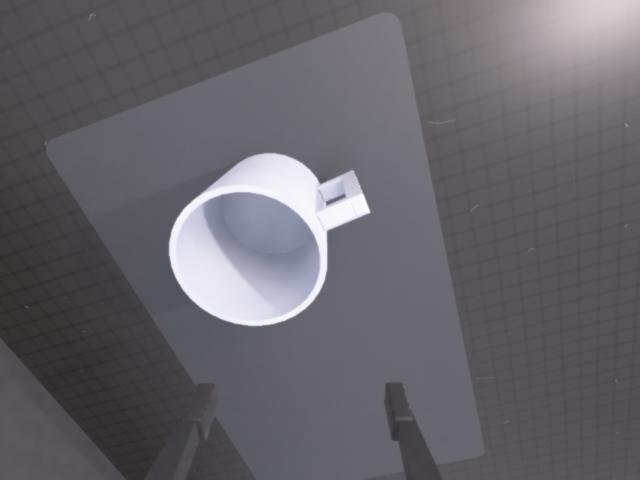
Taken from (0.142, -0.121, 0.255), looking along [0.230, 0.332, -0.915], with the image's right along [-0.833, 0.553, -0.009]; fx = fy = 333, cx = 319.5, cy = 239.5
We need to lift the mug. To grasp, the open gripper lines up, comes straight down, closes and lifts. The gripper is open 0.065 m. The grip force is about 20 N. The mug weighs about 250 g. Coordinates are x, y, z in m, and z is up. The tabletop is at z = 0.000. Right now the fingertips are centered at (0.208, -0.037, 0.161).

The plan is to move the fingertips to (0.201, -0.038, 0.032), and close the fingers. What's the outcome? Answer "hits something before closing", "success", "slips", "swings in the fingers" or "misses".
success
